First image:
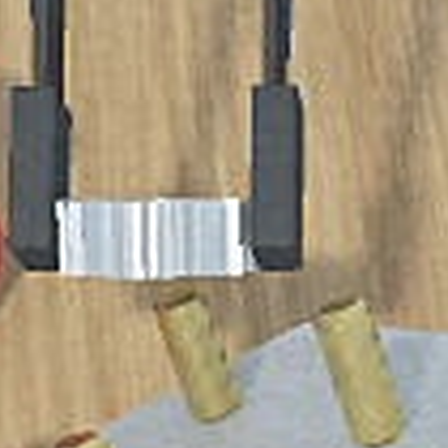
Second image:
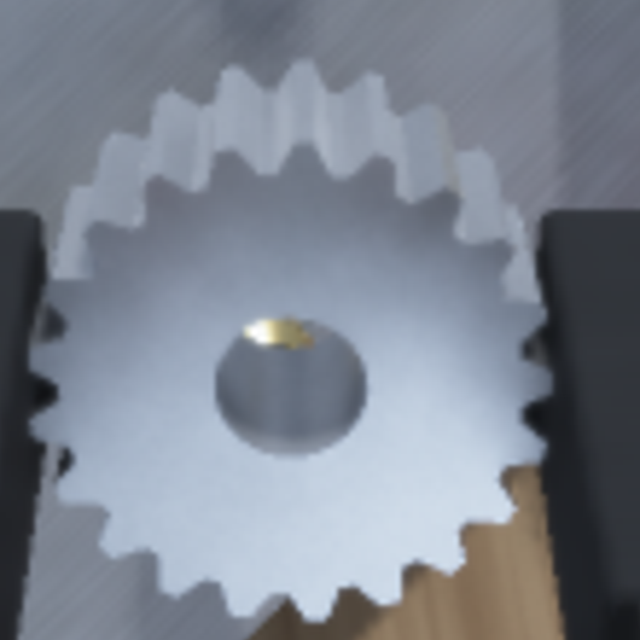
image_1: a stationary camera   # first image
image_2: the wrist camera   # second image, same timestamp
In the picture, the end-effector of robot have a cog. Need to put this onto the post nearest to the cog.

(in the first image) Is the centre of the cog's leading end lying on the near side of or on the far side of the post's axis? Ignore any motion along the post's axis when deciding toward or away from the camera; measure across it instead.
near side
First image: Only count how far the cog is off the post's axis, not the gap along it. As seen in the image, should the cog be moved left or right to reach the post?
Right
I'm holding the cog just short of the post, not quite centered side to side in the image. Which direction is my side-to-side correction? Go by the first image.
Rightward.
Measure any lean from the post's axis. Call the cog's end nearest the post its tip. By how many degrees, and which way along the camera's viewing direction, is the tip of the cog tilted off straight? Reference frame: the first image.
9° toward the camera
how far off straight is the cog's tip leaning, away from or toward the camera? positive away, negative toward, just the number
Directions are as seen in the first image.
-9°
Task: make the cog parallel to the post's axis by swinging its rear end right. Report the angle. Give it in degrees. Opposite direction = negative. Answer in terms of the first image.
-18
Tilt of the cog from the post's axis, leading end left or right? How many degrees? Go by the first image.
18° left
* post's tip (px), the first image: x=175, y=293
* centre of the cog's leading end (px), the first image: x=157, y=271
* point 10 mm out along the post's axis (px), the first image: x=160, y=248
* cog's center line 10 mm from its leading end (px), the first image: x=156, y=221
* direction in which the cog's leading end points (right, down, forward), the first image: [0.01, 0.98, 0.18]
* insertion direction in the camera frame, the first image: [0.30, 0.89, 0.35]
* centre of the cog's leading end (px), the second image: x=291, y=284
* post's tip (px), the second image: x=269, y=390
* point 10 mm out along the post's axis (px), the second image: x=302, y=436
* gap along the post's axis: 0.82 cm
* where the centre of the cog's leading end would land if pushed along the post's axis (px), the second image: x=264, y=255
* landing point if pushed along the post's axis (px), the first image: x=170, y=309
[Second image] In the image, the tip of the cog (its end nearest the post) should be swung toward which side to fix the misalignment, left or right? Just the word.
left
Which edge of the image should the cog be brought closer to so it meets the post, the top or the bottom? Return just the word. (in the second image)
bottom
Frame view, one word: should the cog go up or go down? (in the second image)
down
